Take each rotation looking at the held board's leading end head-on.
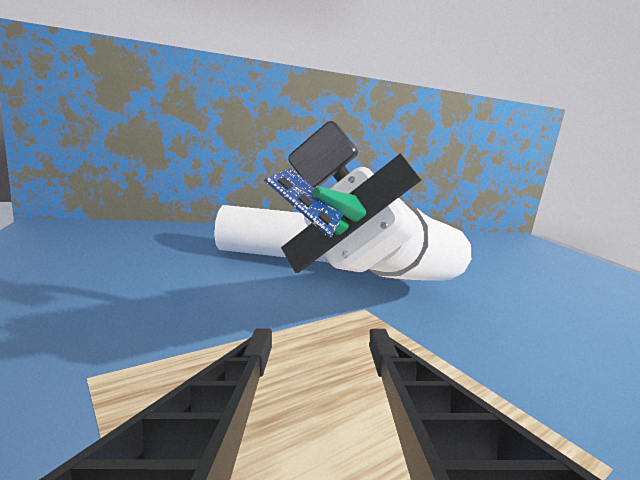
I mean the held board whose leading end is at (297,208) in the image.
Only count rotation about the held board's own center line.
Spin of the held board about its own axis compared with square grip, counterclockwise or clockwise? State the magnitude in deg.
10.0 degrees counterclockwise
